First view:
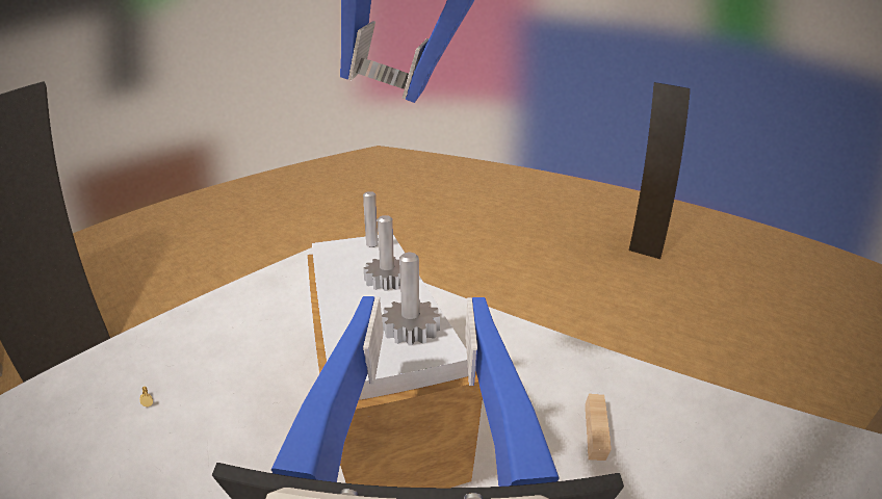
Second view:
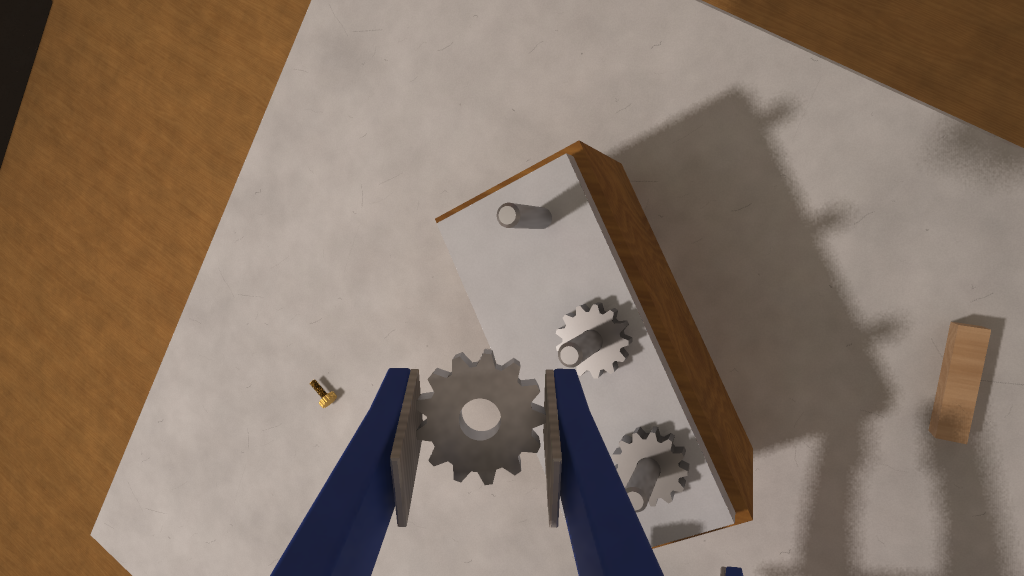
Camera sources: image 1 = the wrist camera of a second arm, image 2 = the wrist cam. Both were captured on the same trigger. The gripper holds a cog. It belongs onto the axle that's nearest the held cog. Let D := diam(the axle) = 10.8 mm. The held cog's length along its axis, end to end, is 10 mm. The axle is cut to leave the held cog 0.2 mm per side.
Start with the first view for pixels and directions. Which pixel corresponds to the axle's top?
[384, 217]
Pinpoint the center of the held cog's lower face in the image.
[381, 81]
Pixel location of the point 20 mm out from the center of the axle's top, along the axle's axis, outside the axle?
[383, 189]
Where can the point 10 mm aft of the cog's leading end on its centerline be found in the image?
[387, 66]
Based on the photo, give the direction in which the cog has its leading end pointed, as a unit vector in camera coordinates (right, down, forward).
[-0.37, 0.86, 0.37]
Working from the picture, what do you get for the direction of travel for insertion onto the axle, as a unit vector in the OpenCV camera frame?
[-0.01, 0.91, 0.42]
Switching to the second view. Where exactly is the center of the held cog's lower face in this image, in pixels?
[481, 411]
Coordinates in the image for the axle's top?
[569, 355]
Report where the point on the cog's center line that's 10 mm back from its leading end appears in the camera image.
[480, 419]
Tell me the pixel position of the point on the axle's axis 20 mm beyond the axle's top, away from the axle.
[555, 364]
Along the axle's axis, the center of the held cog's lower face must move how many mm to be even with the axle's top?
93.4 mm
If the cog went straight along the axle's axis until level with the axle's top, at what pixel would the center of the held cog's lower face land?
[569, 355]
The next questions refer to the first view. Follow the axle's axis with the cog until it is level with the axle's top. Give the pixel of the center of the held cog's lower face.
[384, 217]
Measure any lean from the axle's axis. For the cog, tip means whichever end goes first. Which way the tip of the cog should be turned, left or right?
It should be turned to the right.
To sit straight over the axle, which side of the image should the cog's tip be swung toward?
Right
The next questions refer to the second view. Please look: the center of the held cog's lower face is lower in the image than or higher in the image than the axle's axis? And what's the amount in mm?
Higher, 0.1 mm
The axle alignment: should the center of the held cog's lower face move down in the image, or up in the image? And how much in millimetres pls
Down, 0.1 mm
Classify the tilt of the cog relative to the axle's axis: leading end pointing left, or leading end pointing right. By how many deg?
Left, 20°
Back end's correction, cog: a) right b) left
b
